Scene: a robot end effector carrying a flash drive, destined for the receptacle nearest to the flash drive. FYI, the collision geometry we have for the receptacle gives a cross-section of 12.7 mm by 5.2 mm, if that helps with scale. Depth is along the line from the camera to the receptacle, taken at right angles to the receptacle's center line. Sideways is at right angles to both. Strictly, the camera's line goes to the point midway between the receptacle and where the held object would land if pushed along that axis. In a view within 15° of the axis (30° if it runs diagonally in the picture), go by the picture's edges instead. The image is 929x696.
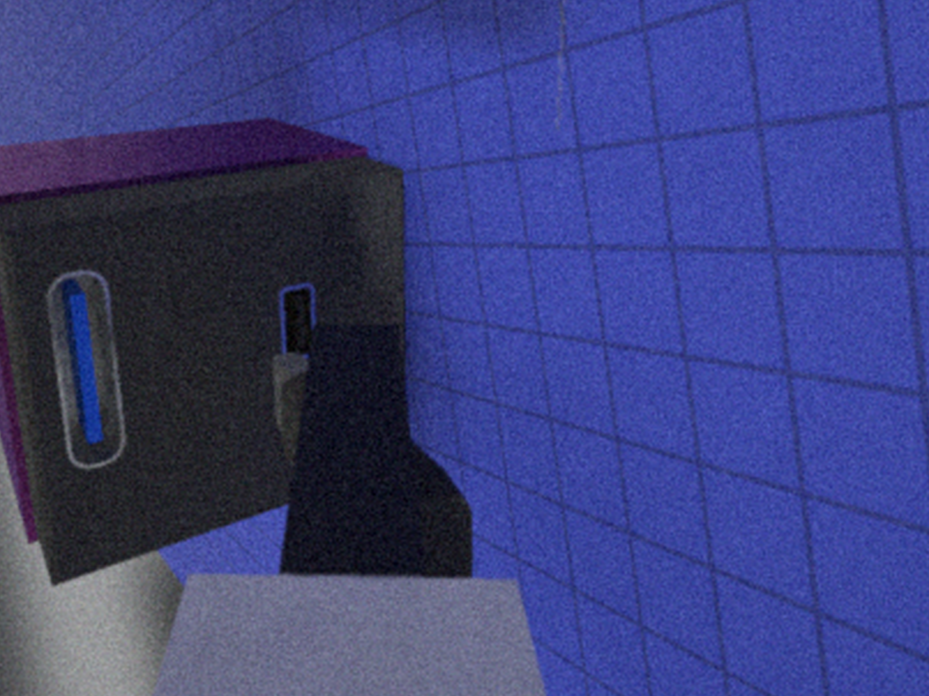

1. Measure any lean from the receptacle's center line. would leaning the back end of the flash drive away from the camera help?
yes
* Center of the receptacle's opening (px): [298, 322]
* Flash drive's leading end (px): [287, 388]
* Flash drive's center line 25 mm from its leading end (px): [343, 450]
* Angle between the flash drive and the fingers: 24 degrees
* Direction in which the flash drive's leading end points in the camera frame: [-0.38, -0.15, 0.91]
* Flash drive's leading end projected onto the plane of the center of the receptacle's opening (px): [265, 367]
